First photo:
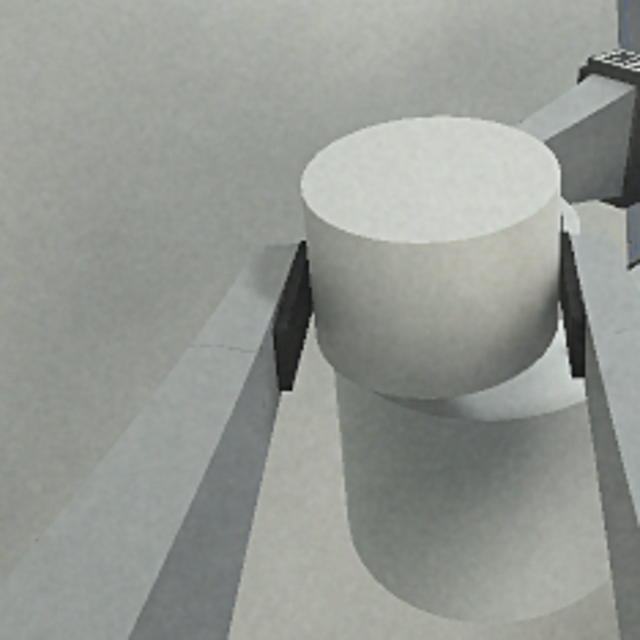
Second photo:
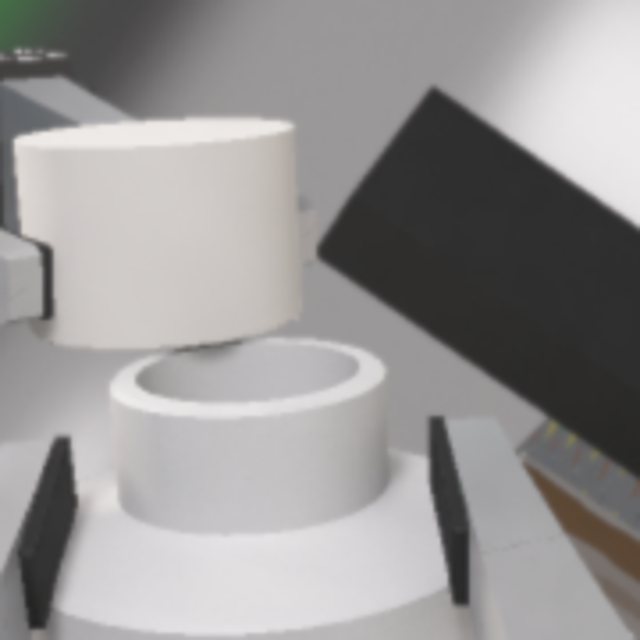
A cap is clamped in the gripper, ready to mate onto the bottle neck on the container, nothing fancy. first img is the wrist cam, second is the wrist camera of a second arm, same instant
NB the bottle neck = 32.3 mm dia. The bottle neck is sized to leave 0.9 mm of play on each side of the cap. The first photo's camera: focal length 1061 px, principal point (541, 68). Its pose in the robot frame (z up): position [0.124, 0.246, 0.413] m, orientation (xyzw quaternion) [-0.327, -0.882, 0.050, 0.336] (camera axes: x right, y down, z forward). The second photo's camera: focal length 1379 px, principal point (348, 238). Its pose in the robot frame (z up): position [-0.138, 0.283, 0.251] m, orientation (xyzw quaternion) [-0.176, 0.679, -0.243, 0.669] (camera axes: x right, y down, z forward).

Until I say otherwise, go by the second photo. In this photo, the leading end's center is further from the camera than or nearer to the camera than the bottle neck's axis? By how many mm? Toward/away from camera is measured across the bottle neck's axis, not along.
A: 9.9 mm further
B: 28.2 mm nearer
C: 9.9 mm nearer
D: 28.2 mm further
D
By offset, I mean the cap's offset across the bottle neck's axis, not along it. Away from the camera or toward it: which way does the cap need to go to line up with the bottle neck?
toward
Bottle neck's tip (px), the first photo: (490, 222)
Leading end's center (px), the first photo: (438, 318)
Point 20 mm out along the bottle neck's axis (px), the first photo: (488, 121)
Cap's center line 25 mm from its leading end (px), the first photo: (432, 174)
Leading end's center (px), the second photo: (167, 316)
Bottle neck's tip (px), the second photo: (247, 370)
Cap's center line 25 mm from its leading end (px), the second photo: (155, 134)
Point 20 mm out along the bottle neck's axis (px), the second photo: (238, 202)
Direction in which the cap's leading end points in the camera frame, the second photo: [0.04, 0.98, 0.17]
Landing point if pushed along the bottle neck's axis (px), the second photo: (167, 322)
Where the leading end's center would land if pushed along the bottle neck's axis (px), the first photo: (438, 322)
